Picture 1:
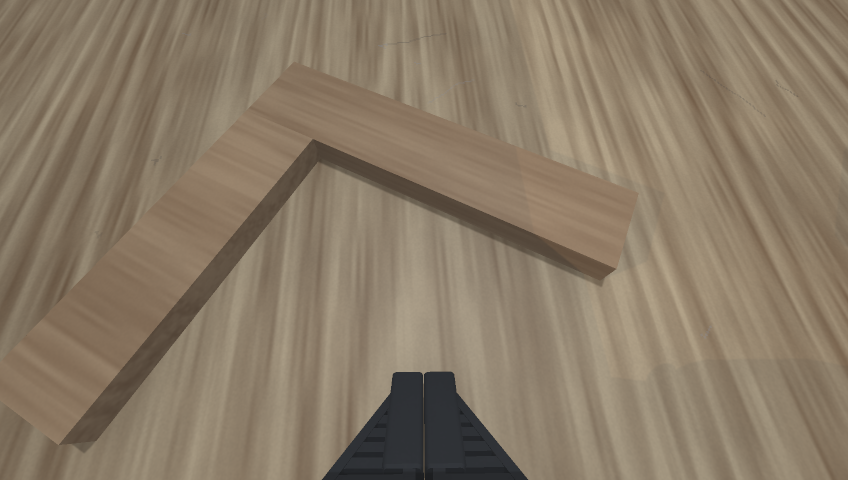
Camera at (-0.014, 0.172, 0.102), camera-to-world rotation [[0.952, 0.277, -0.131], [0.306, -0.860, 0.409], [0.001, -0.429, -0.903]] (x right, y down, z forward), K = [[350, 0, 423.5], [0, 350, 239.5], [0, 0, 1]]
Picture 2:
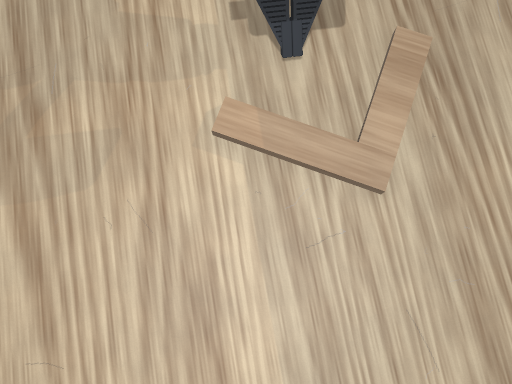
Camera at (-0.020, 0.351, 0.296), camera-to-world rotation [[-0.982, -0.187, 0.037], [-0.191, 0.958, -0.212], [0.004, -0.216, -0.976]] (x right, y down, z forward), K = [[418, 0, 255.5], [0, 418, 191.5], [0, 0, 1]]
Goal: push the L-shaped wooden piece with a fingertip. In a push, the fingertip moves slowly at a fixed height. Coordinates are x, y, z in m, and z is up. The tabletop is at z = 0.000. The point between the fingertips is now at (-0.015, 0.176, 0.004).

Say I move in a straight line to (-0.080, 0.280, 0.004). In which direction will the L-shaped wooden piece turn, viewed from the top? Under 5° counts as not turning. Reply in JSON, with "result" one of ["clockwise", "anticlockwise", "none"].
{"result": "anticlockwise"}

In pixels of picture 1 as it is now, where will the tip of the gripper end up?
(351, 69)

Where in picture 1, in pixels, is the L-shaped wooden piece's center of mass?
(330, 195)
